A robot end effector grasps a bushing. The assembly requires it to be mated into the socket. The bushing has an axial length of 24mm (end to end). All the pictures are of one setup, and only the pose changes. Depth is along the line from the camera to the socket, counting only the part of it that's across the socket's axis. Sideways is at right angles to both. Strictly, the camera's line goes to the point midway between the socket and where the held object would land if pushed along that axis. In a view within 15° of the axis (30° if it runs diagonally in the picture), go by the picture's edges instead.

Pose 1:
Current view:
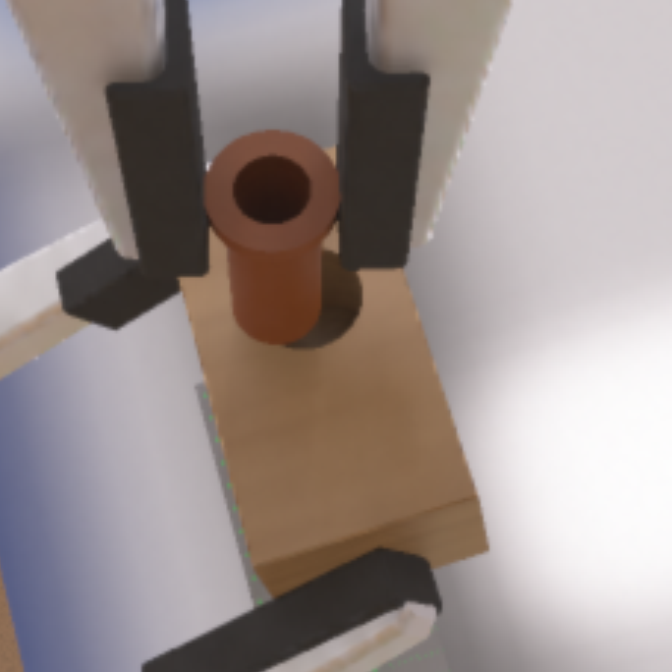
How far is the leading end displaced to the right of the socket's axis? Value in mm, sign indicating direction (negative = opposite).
-3
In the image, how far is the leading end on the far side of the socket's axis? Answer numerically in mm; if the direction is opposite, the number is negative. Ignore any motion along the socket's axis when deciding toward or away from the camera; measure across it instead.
-1
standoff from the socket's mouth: 4 mm

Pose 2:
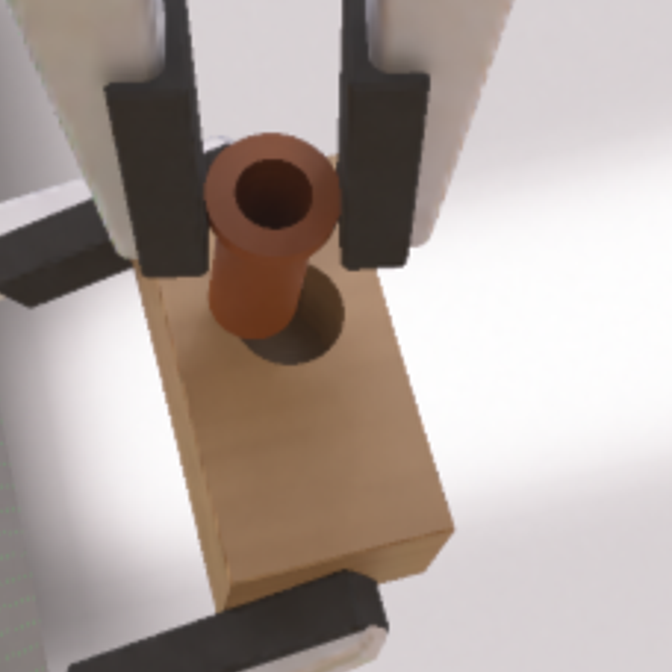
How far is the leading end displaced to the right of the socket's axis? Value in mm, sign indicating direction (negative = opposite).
-4
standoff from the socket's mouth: 2 mm

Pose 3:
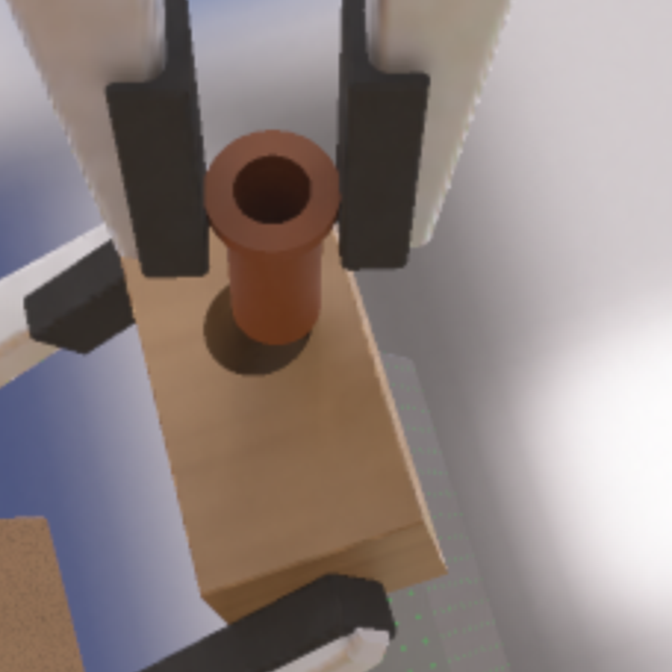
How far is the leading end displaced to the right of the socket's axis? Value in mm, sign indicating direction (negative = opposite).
3
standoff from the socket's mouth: 4 mm

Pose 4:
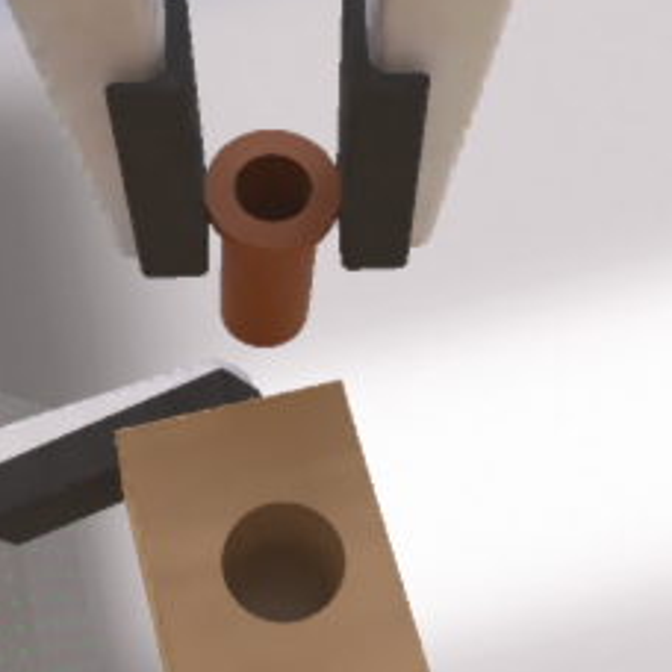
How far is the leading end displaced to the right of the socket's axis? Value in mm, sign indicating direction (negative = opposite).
-4
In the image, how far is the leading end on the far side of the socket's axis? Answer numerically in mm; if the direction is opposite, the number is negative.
26
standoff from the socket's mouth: 0 mm

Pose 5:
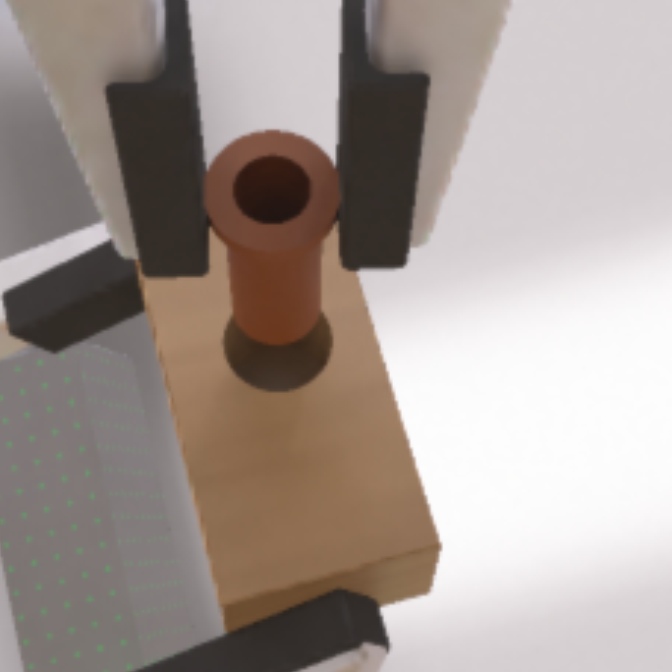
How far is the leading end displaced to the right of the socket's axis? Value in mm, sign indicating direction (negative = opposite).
0
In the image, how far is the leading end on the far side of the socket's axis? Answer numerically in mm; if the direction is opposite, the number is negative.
0
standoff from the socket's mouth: 10 mm

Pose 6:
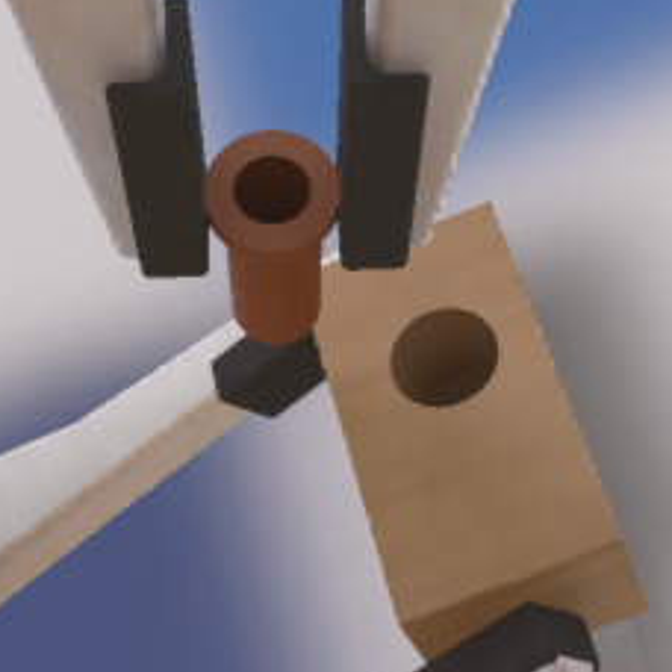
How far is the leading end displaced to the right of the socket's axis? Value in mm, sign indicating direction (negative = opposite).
-12
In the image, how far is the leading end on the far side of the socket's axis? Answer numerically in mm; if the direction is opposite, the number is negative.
8
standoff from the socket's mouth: 11 mm

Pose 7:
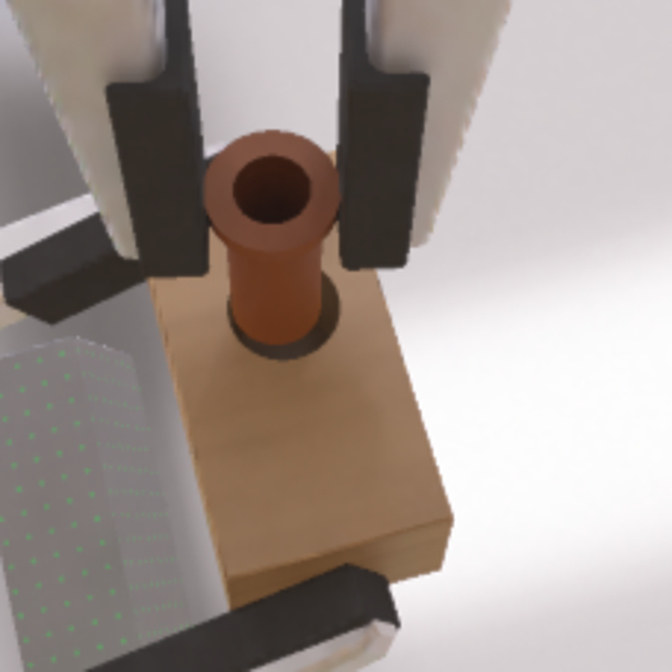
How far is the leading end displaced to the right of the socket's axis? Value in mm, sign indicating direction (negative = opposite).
-1
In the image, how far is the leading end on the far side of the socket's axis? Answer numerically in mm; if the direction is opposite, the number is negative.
0
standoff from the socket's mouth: 2 mm

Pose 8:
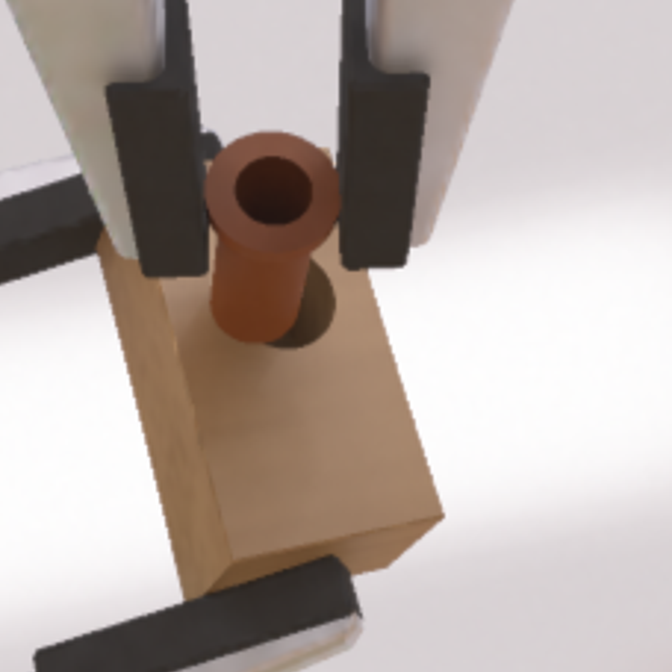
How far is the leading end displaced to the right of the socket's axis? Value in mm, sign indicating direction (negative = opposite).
-3
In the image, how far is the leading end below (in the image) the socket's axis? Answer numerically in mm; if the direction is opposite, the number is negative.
2
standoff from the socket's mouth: 1 mm
